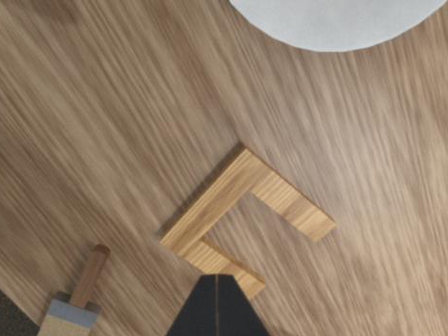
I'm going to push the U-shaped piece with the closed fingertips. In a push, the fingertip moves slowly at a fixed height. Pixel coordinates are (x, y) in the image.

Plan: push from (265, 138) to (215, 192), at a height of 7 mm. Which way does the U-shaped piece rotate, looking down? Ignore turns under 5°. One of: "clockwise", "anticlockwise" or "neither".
anticlockwise
